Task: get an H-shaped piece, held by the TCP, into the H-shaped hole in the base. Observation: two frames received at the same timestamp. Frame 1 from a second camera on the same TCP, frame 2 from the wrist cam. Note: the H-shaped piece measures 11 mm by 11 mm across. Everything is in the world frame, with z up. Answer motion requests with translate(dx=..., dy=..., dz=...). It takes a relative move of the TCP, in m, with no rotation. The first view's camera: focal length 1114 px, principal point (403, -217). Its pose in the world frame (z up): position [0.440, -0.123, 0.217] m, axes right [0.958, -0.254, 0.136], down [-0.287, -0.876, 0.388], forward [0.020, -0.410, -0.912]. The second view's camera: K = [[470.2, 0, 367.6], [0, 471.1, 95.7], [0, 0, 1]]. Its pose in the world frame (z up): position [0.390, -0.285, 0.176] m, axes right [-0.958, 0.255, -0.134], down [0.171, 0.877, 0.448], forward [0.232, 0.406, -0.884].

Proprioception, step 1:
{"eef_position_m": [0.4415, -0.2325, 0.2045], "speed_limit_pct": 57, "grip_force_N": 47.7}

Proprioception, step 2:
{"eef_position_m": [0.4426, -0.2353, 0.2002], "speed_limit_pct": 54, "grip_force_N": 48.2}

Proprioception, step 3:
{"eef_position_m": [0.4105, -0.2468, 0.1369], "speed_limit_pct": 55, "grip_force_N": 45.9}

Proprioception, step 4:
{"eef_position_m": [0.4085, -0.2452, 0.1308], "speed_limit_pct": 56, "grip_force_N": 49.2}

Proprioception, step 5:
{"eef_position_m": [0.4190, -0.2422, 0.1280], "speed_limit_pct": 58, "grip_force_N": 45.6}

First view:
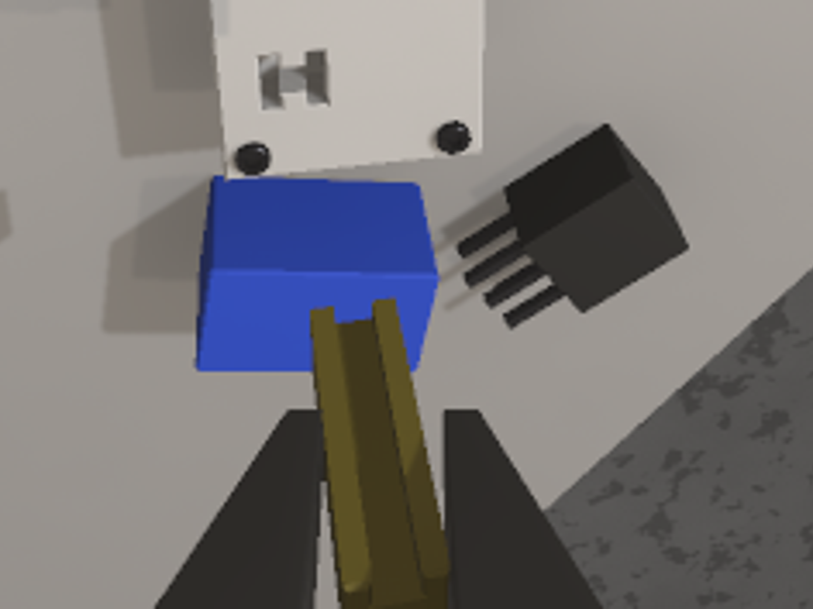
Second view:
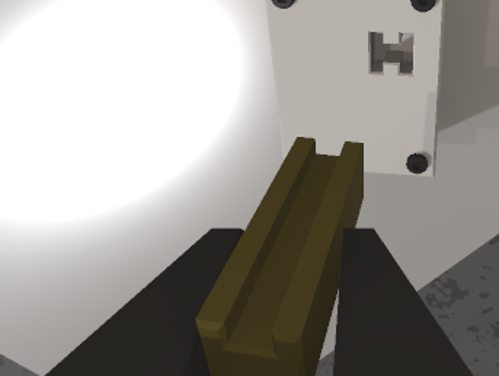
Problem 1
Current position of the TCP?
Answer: [0.4190, -0.2422, 0.1280]
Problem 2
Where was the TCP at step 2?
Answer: [0.4426, -0.2353, 0.2002]
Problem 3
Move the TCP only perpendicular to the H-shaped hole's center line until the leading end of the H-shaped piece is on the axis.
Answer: translate(dx=-0.0052, dy=0.0016, dz=0.0000)
